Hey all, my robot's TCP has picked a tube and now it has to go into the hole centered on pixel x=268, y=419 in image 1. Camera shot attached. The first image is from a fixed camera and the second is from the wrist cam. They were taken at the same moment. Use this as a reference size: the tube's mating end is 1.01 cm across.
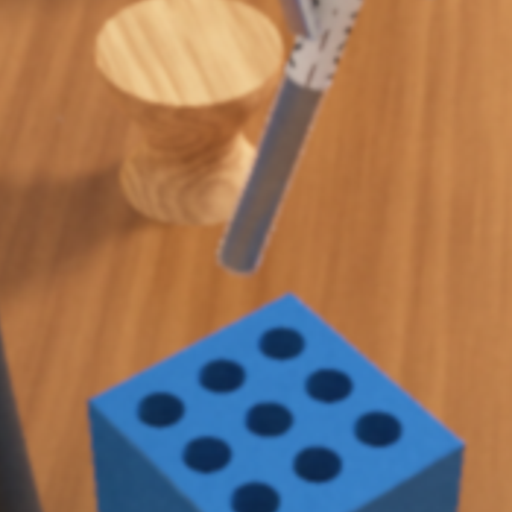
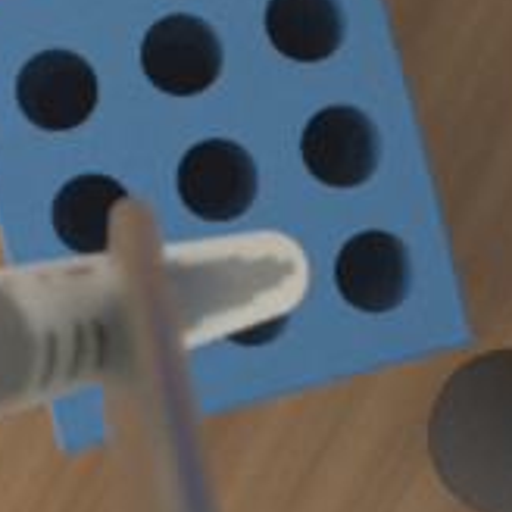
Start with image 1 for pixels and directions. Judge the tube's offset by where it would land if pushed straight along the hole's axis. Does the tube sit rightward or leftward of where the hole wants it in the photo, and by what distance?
Leftward, 8 mm

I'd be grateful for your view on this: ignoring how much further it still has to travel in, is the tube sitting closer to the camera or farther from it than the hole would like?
farther

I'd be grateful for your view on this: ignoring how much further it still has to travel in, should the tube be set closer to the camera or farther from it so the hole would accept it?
closer

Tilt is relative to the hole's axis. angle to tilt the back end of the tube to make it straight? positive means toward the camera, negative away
+8°

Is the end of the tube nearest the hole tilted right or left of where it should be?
left
